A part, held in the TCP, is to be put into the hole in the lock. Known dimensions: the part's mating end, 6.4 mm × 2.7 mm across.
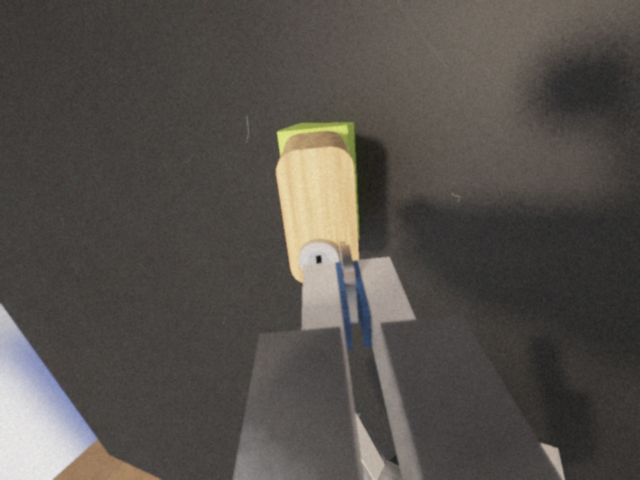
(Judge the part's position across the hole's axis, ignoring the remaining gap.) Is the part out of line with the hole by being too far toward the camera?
Yes
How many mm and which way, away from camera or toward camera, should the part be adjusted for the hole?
21.1 mm away from the camera.
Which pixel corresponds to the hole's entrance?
x=318, y=260
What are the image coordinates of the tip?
x=341, y=242
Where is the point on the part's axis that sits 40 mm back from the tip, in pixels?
x=349, y=291
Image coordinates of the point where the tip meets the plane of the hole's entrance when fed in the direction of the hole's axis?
x=338, y=223
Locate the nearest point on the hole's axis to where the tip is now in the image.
x=319, y=283
